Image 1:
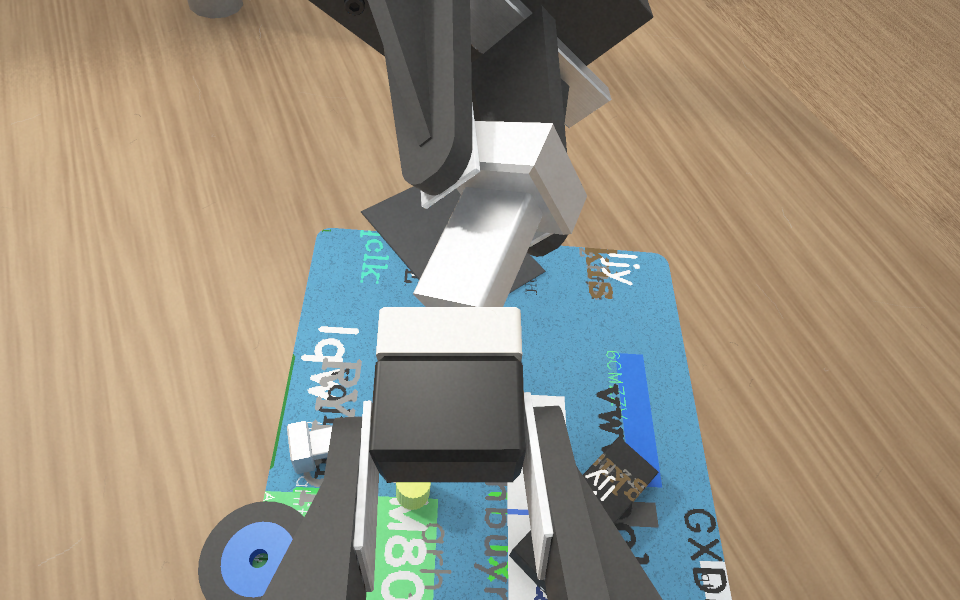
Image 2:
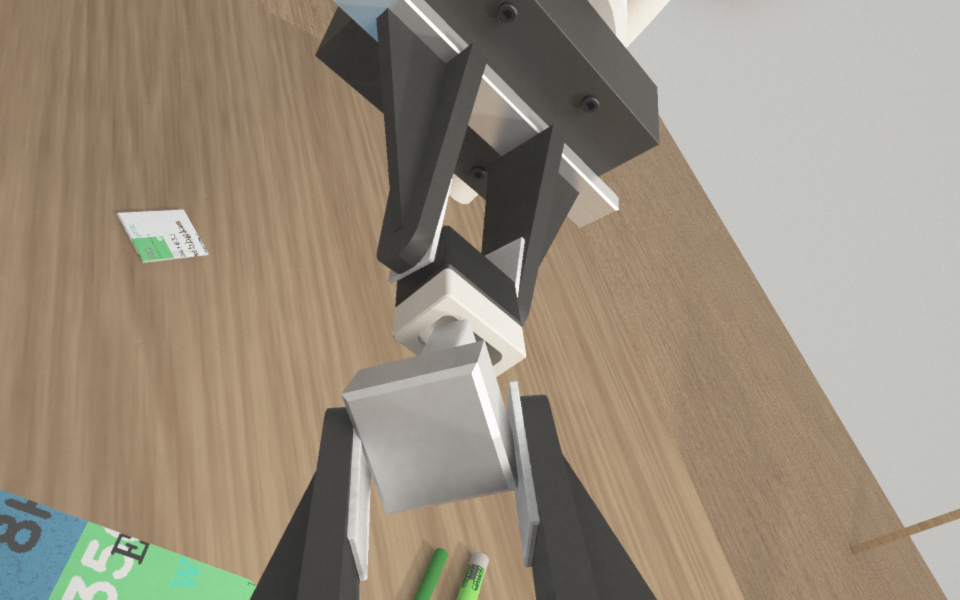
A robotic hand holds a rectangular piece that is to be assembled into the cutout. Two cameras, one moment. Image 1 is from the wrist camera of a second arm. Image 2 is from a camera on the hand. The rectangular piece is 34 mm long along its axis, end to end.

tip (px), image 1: x=453, y=309
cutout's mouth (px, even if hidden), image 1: x=451, y=327
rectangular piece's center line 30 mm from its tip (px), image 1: x=516, y=172
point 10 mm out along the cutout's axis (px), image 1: x=452, y=277
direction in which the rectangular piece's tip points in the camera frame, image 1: [-0.39, 0.86, -0.32]
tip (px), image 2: x=461, y=357
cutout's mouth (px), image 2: x=460, y=347
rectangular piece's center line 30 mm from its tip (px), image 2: x=433, y=432
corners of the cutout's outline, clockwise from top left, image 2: x=413, y=337, x=448, y=312, x=506, y=356, x=472, y=380
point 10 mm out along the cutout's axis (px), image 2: x=462, y=384
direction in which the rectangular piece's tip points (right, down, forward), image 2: [0.11, -0.29, 0.95]
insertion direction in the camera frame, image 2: [-0.05, -0.63, 0.77]
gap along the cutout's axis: 3 mm
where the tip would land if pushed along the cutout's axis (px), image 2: x=461, y=345
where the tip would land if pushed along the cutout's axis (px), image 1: x=453, y=326

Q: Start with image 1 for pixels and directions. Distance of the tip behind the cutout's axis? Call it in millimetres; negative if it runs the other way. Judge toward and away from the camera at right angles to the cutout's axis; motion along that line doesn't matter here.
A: 0

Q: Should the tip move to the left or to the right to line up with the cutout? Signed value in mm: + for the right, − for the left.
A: 0

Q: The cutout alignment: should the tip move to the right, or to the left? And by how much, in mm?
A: 0 mm

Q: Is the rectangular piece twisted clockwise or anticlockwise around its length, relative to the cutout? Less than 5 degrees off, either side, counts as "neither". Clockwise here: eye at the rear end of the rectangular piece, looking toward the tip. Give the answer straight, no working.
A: clockwise

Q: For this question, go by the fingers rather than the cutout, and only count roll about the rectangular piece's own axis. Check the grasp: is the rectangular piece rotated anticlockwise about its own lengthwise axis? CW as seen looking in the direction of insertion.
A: yes

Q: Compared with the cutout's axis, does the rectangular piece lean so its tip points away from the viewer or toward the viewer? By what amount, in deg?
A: away, 10 degrees

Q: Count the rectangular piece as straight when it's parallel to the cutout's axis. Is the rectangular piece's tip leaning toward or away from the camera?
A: It's leaning away from the camera.

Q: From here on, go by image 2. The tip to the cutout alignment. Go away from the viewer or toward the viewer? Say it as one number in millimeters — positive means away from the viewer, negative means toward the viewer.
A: 0

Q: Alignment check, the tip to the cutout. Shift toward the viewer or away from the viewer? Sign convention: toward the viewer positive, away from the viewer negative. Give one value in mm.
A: 0
